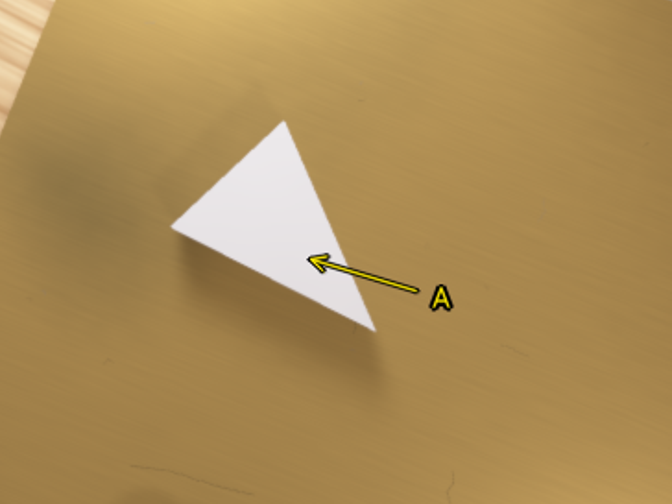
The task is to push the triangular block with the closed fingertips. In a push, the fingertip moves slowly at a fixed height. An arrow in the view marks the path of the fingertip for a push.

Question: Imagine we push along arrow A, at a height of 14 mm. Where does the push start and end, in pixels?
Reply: From (416, 291) to (310, 259)

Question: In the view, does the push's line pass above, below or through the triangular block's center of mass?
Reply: Below it

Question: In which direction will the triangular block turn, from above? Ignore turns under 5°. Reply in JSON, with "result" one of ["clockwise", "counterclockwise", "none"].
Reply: {"result": "clockwise"}
